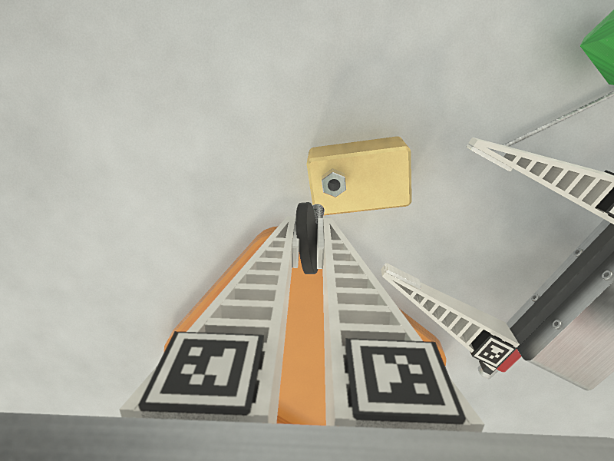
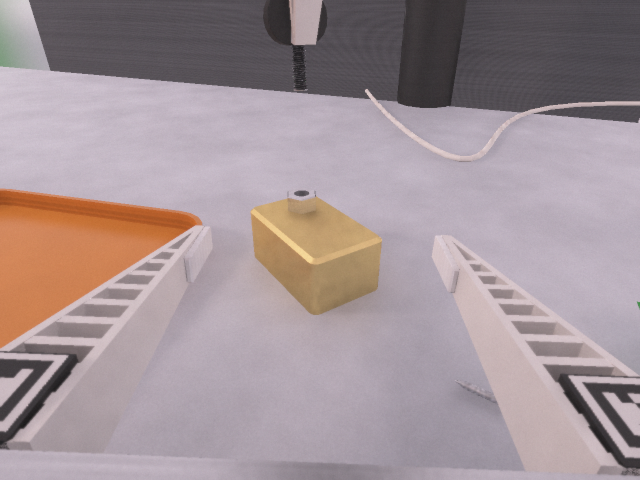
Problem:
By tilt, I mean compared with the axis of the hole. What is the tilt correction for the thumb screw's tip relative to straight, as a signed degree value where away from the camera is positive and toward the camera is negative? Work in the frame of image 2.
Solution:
+5°
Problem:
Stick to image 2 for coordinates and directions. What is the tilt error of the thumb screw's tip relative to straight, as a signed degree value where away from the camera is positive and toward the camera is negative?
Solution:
-5°
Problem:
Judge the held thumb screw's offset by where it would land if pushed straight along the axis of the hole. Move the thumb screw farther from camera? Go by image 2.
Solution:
No
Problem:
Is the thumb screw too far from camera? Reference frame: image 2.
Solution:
Yes
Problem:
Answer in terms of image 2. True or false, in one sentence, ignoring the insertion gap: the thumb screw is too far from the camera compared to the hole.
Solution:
True, it is too far from the camera.
